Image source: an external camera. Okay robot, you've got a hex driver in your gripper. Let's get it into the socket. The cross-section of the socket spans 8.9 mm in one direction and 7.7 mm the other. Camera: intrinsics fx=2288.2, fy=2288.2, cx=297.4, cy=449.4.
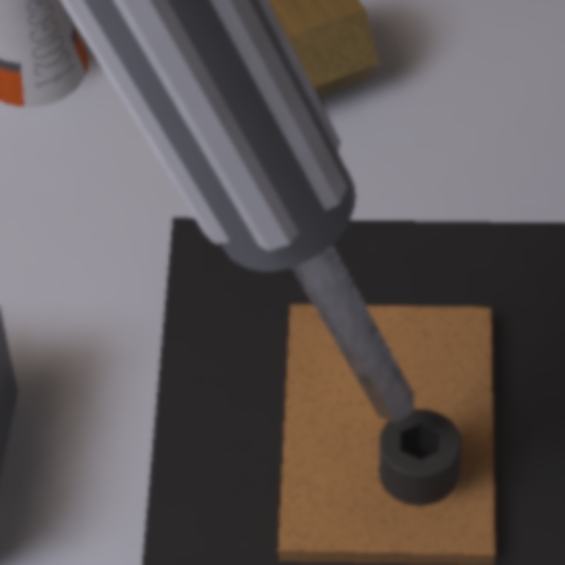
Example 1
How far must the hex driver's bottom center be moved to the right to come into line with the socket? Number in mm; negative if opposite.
4.7

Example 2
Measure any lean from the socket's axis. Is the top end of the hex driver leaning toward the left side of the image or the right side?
Left side

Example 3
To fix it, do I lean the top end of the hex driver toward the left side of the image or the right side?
Right side
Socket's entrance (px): [420, 440]
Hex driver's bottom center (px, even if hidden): [397, 406]
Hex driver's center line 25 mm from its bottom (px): [354, 331]
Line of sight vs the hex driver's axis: 39.9°
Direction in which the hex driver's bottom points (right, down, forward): [0.35, 0.54, 0.76]

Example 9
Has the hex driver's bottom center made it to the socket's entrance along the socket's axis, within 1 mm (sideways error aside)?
No
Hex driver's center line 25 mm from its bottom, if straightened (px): [399, 327]
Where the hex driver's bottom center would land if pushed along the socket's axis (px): [396, 437]
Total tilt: 19.2°
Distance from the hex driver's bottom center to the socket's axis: 4.8 mm
